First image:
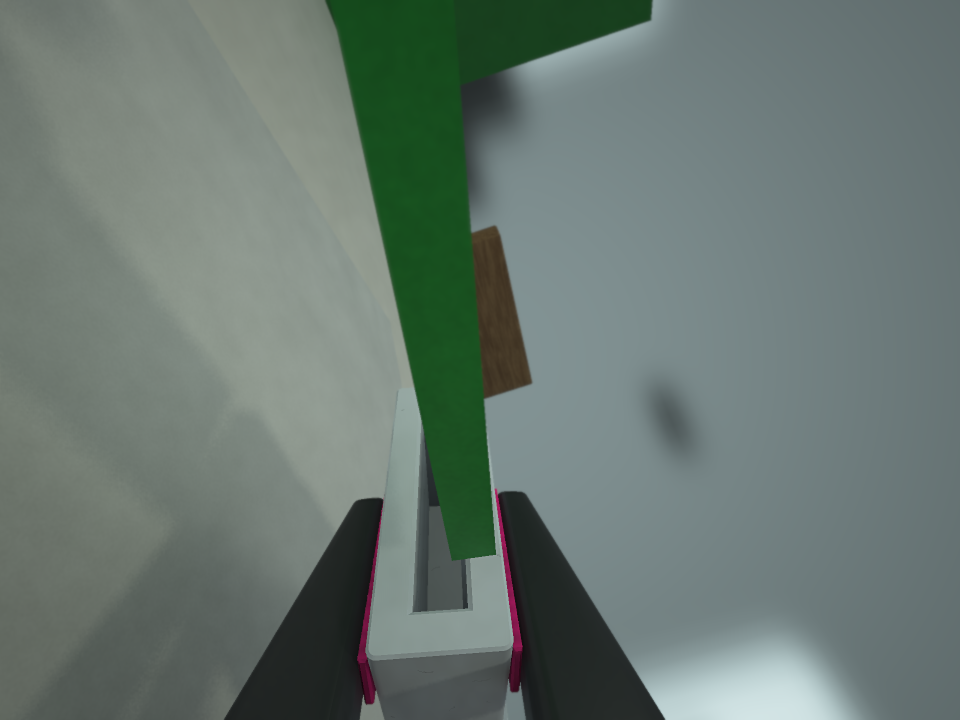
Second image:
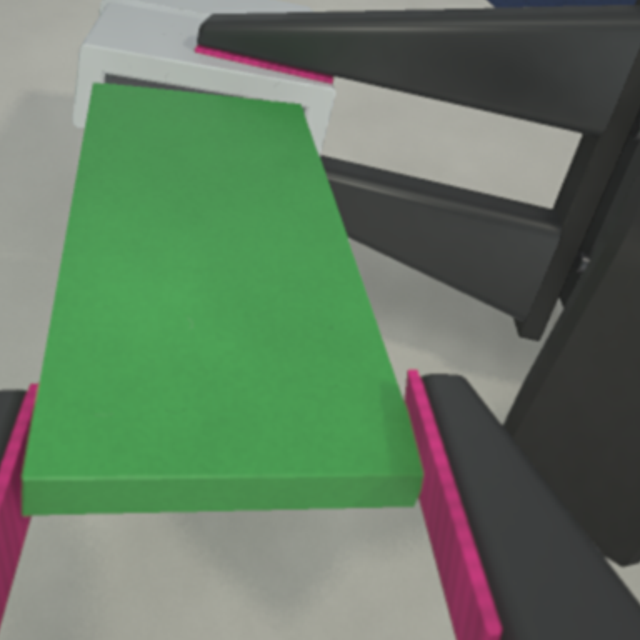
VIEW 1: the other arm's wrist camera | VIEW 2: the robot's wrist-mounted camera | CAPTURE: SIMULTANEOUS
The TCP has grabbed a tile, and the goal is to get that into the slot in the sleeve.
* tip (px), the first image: (461, 436)
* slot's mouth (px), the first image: (439, 481)
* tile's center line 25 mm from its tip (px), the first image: (445, 316)
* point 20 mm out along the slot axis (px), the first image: (435, 394)
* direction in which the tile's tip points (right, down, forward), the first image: [0.06, 0.76, 0.65]
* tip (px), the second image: (198, 105)
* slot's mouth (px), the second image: (204, 108)
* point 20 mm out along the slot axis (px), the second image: (200, 146)
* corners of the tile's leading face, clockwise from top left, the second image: (92, 81), (300, 103), (295, 127), (91, 108)
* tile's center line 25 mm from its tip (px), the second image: (204, 170)
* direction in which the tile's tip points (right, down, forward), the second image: [-0.15, -0.52, 0.84]
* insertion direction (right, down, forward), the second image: [-0.07, -0.43, 0.90]
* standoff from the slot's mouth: 9 mm
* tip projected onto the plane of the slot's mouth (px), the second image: (200, 90)
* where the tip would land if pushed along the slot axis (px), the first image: (461, 473)
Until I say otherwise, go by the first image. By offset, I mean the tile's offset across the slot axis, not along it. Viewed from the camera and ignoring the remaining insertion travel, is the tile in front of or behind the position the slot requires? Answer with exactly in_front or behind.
behind
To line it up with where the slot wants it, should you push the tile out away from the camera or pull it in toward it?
Pull in
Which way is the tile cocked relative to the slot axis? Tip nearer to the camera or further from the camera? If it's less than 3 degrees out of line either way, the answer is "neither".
further
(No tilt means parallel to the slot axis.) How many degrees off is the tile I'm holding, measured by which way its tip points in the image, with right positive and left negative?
5°
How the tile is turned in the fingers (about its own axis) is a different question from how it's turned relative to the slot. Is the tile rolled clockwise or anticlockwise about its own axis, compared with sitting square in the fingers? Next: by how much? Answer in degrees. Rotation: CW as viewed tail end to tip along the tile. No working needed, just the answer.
clockwise, 9 degrees
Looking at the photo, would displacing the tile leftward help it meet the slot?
Yes
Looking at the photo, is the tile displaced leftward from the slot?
No
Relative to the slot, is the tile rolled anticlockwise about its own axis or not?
yes
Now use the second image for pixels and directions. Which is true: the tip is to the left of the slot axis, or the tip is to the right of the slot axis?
left
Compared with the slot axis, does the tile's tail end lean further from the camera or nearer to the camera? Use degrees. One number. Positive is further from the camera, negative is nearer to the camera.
5
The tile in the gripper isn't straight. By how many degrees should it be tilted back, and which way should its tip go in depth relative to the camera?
5°, tip away from the camera
